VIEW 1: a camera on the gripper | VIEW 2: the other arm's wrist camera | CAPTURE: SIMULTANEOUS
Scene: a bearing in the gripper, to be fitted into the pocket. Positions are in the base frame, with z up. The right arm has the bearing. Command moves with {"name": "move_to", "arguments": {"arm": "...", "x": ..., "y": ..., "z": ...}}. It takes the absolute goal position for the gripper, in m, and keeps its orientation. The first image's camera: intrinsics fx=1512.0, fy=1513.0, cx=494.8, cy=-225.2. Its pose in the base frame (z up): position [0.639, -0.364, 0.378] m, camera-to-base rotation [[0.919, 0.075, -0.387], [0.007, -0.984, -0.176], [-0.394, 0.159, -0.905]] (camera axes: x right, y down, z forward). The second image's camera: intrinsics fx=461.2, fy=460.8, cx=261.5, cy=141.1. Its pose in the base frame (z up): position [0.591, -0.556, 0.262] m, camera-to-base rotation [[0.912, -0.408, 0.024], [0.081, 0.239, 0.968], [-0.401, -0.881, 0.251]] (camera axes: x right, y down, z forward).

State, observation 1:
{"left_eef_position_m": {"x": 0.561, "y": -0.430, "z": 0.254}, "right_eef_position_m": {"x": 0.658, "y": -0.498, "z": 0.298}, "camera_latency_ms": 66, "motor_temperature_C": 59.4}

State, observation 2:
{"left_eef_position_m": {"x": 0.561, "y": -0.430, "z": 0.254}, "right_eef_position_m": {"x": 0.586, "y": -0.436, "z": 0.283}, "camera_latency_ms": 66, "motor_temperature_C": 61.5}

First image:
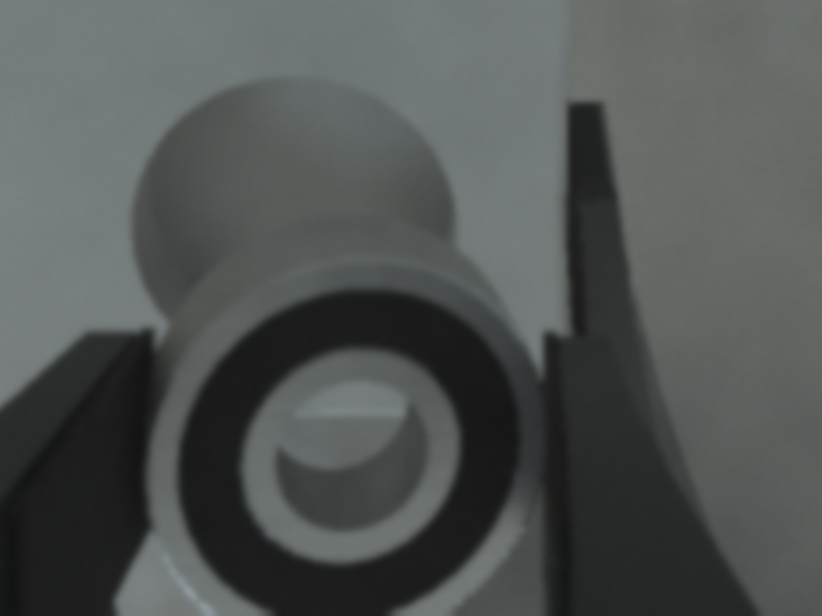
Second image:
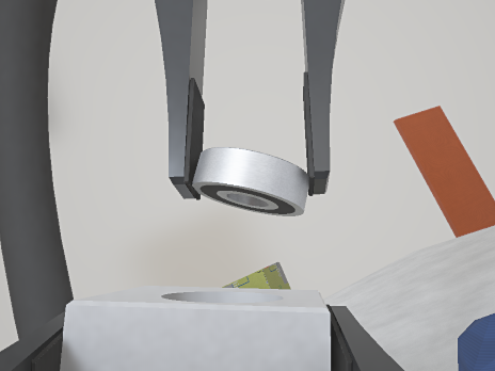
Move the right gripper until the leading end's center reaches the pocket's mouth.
{"name": "move_to", "arguments": {"arm": "right", "x": 0.570, "y": -0.434, "z": 0.263}}
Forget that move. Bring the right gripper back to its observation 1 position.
{"name": "move_to", "arguments": {"arm": "right", "x": 0.658, "y": -0.498, "z": 0.298}}
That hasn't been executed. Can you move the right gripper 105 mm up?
{"name": "move_to", "arguments": {"arm": "right", "x": 0.586, "y": -0.436, "z": 0.388}}
